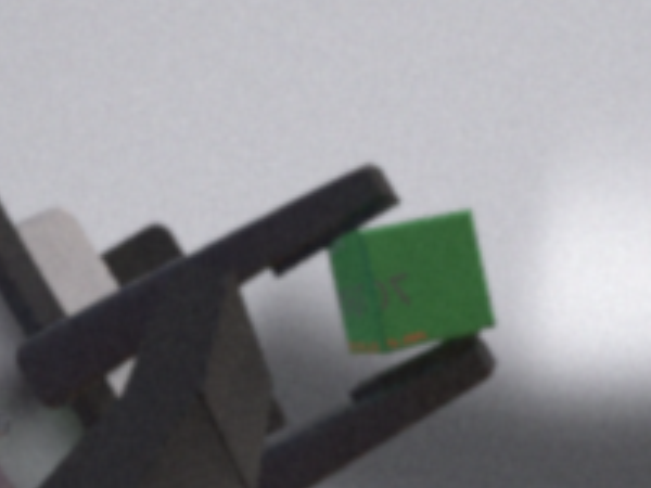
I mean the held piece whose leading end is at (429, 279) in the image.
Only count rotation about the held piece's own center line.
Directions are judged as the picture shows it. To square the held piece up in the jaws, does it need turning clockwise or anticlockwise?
anticlockwise

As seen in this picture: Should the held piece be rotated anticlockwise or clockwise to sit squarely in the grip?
anticlockwise

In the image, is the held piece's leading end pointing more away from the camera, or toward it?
toward

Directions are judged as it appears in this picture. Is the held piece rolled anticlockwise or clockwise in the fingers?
clockwise
